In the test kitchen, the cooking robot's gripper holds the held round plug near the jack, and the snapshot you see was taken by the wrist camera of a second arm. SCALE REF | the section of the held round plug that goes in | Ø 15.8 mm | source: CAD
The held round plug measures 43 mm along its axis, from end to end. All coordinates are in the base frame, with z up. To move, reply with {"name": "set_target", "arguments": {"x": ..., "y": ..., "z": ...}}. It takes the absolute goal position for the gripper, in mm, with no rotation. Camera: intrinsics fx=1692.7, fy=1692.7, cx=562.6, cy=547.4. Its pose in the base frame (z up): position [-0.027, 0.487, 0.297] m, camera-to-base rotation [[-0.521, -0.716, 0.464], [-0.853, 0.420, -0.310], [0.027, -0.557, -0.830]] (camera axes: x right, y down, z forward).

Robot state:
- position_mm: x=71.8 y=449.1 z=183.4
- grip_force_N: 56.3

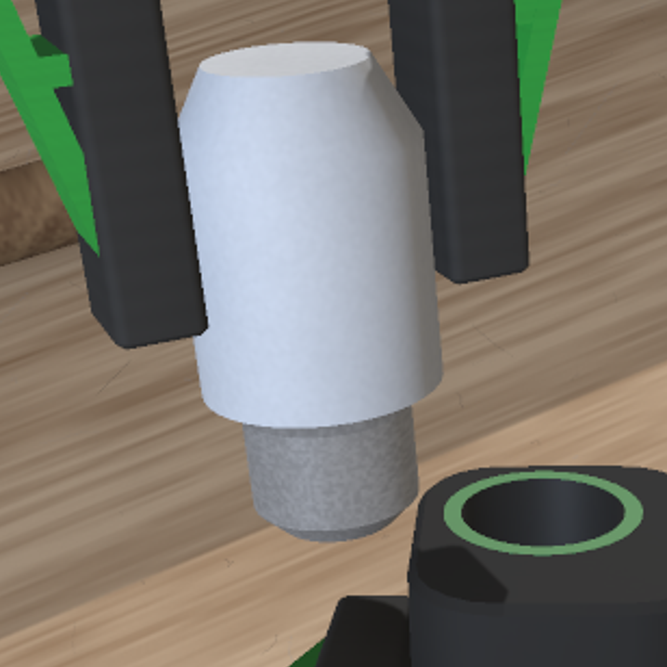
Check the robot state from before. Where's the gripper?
x=71.8 y=449.1 z=183.4

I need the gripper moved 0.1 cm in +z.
{"name": "set_target", "arguments": {"x": 71.8, "y": 449.1, "z": 184.4}}

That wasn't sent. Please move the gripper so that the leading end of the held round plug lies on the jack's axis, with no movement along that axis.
{"name": "set_target", "arguments": {"x": 63.1, "y": 431.4, "z": 182.8}}

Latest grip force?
56.3 N
